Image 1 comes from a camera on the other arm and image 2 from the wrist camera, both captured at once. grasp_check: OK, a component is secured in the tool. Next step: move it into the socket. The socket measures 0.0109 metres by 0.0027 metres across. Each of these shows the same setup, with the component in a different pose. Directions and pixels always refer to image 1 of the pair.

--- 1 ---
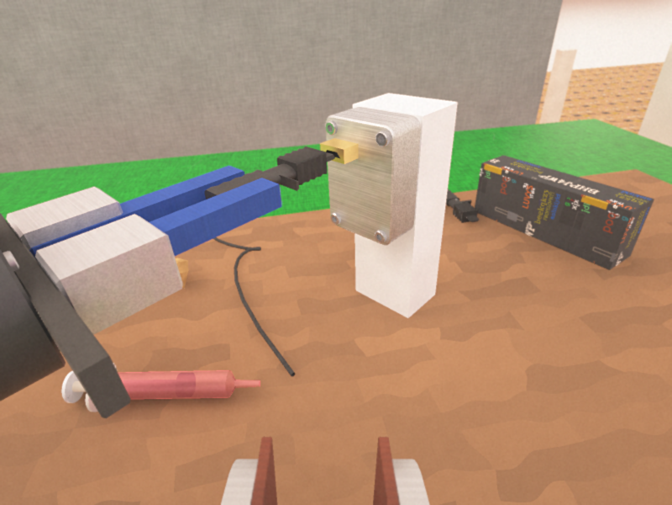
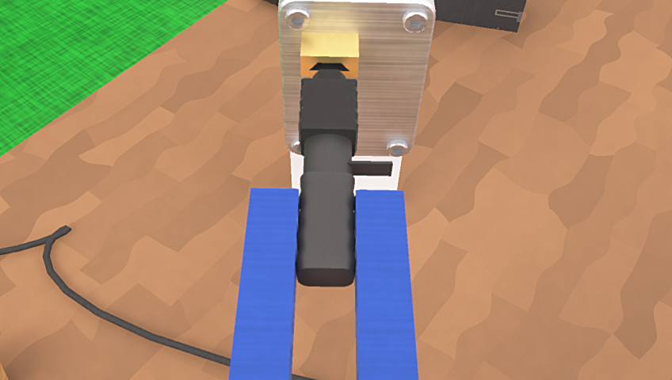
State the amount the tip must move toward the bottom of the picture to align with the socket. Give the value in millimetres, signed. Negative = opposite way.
0.0
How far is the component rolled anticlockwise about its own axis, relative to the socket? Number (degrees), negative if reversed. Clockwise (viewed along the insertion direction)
0
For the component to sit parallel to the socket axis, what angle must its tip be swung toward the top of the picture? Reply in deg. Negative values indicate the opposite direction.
0
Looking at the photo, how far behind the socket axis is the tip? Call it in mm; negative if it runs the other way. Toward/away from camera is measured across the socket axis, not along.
0.0
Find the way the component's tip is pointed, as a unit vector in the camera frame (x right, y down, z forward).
[0.70, -0.42, 0.58]

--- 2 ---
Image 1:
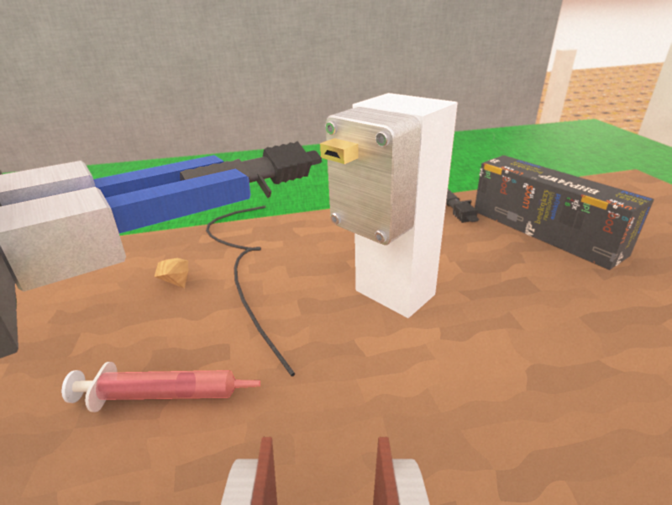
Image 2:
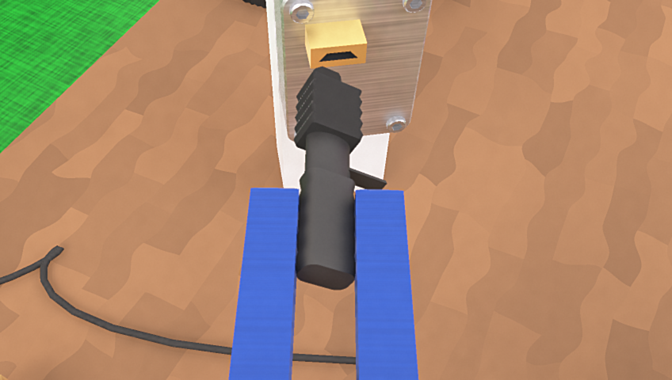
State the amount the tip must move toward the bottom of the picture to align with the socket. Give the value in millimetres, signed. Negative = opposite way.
1.6
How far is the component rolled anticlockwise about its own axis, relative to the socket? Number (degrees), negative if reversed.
-27
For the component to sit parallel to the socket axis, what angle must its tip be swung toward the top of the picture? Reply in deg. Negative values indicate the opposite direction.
7
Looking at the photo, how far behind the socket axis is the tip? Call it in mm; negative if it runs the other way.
3.1
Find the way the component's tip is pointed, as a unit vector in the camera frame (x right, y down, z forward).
[0.82, -0.31, 0.48]

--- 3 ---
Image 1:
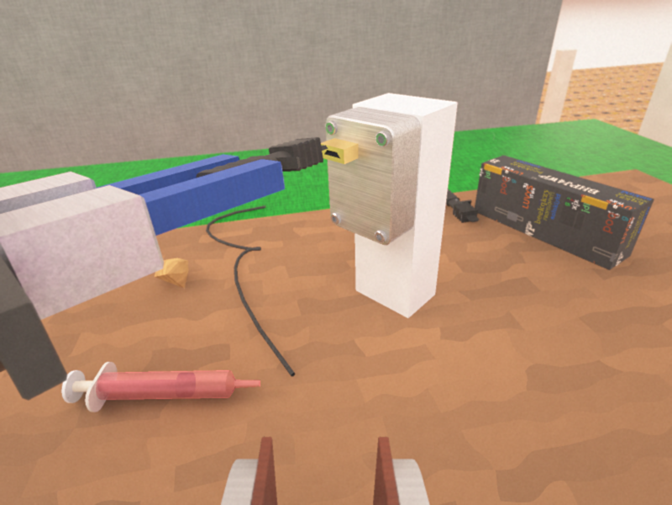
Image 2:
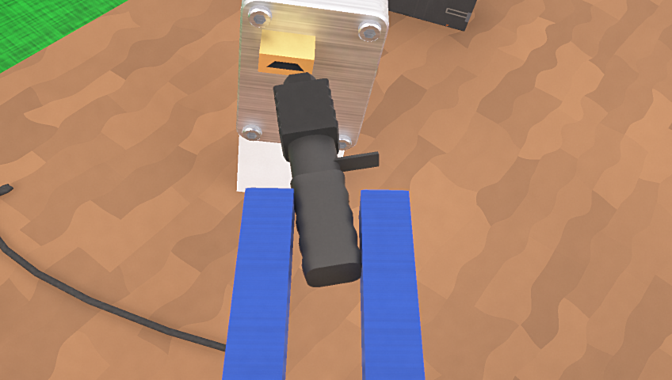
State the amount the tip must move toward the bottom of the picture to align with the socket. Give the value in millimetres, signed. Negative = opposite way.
4.6
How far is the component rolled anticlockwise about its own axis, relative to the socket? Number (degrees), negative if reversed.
12
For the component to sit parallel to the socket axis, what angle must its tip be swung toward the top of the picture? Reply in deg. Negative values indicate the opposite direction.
2
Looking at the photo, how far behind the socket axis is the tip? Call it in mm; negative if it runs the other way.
-5.9
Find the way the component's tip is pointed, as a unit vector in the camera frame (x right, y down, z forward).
[0.59, -0.38, 0.72]

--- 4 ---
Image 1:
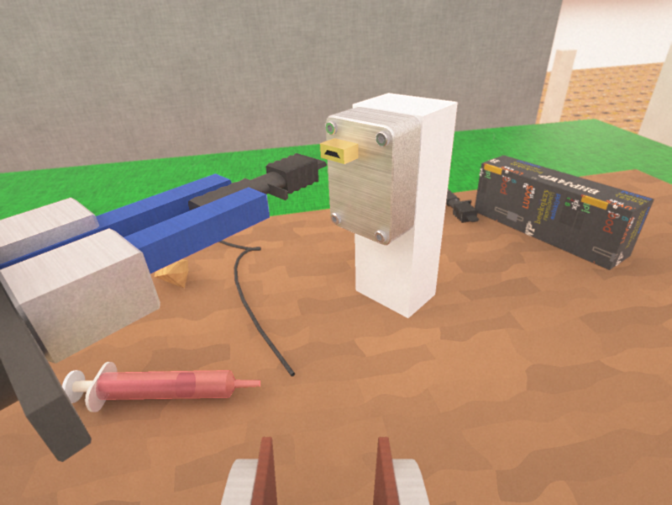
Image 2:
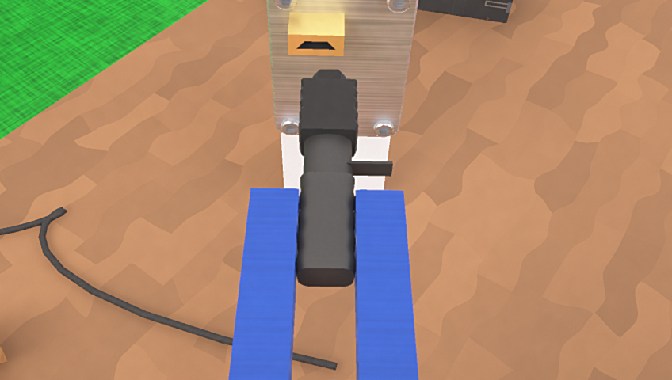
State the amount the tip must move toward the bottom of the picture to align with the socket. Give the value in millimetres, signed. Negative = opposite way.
-1.5
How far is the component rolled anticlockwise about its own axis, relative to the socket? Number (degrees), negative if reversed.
0
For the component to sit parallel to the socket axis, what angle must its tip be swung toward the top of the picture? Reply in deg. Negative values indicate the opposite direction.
0
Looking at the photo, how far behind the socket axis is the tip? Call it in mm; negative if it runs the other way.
-3.5
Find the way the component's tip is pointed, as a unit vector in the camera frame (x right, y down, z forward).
[0.70, -0.42, 0.58]

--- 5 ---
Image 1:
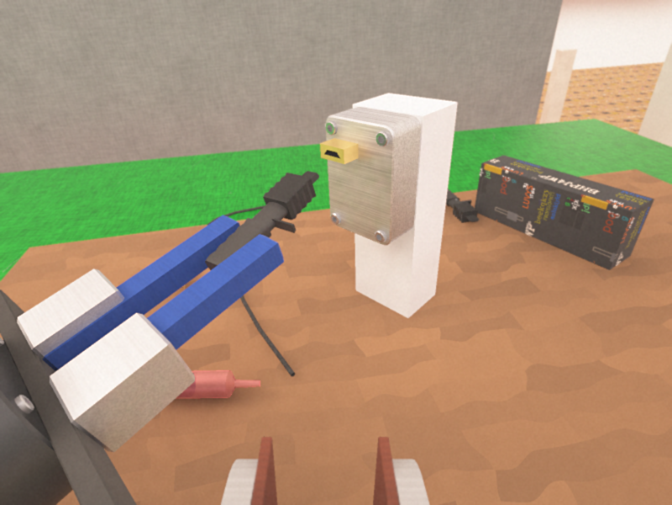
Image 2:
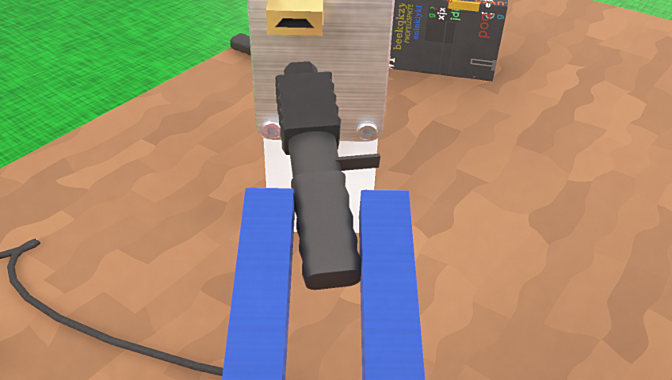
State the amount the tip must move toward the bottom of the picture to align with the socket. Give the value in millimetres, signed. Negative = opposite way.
-4.7
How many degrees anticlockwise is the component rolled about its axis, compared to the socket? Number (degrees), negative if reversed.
0
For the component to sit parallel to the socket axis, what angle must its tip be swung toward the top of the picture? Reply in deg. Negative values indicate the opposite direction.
-17
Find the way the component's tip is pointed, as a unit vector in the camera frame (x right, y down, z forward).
[0.55, -0.67, 0.50]

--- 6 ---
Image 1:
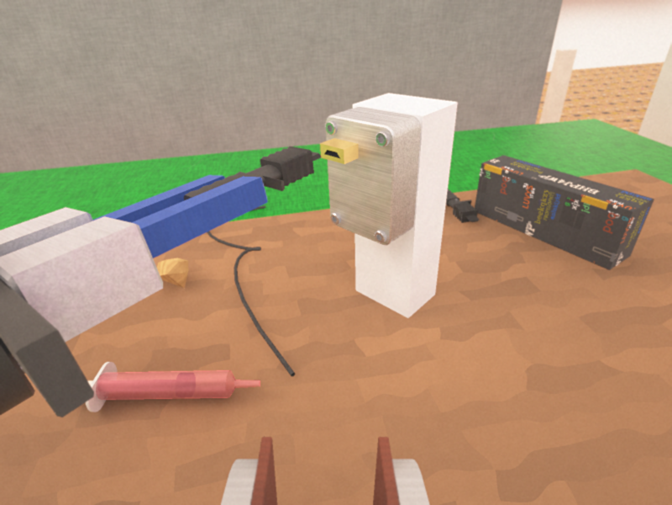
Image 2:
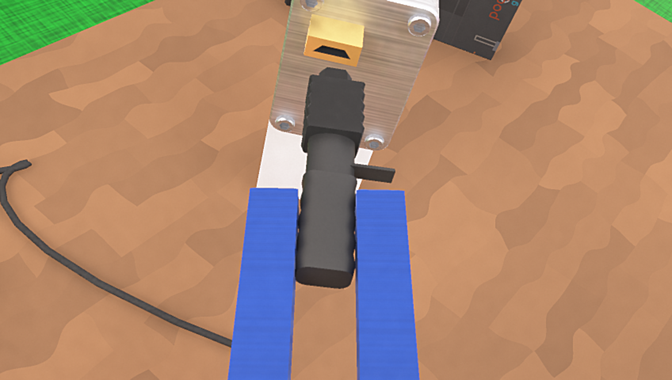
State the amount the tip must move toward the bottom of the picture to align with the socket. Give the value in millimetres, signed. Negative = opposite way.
2.6
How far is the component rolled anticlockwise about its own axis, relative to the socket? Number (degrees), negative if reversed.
3
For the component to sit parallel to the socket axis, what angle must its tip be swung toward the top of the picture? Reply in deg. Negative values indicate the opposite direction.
-2
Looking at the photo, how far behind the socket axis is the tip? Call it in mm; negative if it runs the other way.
-2.6
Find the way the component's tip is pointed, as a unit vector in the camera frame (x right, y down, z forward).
[0.67, -0.44, 0.60]
